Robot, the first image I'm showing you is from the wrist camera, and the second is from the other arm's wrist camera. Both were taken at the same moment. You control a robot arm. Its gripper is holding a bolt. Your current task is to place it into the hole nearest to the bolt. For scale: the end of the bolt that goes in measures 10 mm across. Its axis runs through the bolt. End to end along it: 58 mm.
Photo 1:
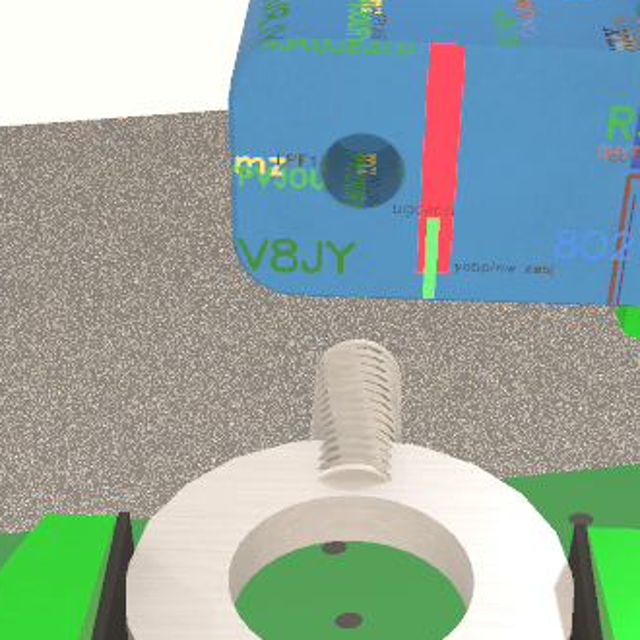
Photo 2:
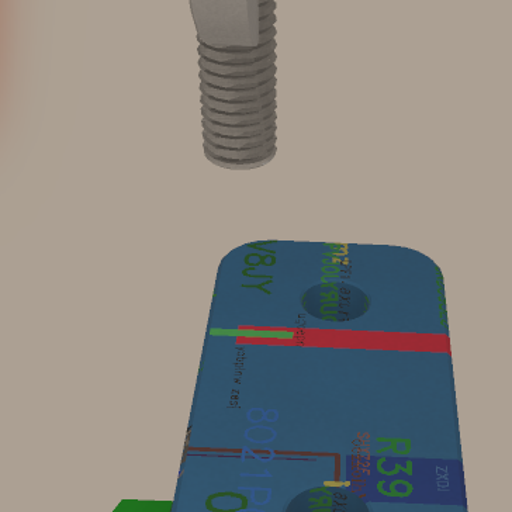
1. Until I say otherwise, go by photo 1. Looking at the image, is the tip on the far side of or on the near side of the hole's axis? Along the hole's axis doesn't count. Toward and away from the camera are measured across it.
far side
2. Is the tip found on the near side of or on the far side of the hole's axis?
far side
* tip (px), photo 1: [358, 372]
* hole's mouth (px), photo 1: [362, 173]
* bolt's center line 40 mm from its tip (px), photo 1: [350, 622]
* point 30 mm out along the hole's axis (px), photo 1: [358, 302]
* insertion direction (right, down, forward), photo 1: [-0.01, -0.58, 0.81]
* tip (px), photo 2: [240, 153]
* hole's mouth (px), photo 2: [335, 299]
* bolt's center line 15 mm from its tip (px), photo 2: [236, 42]
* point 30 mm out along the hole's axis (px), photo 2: [344, 111]
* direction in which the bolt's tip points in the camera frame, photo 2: [-0.04, 0.73, 0.68]
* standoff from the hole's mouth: 23 mm
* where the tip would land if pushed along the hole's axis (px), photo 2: [244, 296]
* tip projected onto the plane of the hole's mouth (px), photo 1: [361, 268]
